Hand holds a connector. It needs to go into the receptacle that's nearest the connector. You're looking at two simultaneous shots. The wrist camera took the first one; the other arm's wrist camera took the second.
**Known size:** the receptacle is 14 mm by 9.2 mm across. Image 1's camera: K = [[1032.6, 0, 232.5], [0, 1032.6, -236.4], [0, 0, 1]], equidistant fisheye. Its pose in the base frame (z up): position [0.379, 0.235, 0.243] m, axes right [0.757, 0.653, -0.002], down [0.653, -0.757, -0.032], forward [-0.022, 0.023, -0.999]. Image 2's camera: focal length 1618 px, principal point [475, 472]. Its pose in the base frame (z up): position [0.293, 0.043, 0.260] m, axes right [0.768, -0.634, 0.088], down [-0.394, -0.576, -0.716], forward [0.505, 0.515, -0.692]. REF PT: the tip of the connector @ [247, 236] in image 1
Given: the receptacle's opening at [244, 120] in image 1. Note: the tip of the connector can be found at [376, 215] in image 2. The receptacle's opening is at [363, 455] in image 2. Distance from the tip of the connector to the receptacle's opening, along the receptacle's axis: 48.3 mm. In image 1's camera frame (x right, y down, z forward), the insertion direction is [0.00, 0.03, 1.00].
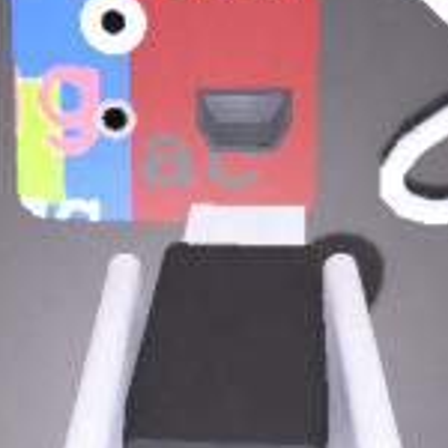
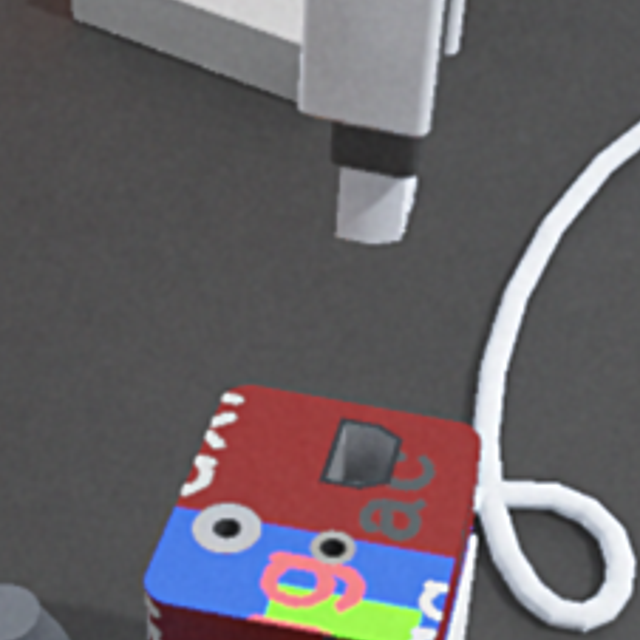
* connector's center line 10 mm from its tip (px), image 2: [381, 159]
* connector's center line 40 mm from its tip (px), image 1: [228, 427]

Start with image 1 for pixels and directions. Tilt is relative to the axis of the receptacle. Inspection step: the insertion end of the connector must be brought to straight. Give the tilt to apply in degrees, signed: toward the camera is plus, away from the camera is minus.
-2°

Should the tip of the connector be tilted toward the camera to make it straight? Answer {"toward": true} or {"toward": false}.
{"toward": false}
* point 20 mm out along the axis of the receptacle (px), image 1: [245, 160]

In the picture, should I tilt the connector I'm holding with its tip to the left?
Yes
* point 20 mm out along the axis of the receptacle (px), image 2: [368, 363]
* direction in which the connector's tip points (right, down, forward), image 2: [-0.12, 0.67, 0.73]
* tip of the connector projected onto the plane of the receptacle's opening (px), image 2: [363, 455]
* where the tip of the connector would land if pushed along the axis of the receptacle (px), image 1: [244, 120]

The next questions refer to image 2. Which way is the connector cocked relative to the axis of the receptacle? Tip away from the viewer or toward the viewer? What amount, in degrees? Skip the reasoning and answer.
away, 3°

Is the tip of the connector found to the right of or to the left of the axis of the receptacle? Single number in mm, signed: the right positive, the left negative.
0
